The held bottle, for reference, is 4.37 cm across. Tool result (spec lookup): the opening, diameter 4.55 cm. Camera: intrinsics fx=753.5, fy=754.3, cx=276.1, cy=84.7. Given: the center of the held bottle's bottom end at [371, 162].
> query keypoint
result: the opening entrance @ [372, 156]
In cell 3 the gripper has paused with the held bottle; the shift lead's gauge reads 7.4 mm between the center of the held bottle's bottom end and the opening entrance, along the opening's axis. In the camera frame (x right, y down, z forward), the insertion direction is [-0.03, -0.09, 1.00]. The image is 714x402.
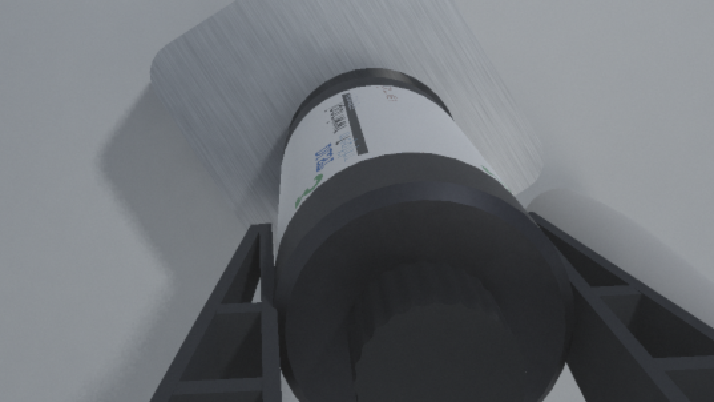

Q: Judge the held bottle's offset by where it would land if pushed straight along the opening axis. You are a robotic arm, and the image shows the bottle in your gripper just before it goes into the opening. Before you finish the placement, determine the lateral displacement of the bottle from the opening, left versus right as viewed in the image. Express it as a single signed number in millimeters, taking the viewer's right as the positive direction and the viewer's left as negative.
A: -1.4 mm
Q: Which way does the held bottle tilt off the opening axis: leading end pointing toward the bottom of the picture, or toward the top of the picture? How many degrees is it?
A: Up, 6 degrees
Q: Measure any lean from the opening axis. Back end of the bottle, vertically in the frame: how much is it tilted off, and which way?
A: 6°, down
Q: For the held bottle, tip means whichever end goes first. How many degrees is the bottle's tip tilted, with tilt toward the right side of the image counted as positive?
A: 3°
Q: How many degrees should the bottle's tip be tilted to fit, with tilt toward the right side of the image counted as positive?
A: -3°
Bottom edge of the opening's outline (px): [371, 243]
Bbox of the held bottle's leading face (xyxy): [290, 83, 451, 238]
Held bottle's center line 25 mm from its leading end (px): [382, 198]
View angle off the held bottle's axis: 18 degrees
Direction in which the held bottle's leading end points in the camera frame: [0.03, -0.20, 0.98]
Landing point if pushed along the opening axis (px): [366, 157]
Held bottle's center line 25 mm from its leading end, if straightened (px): [388, 186]
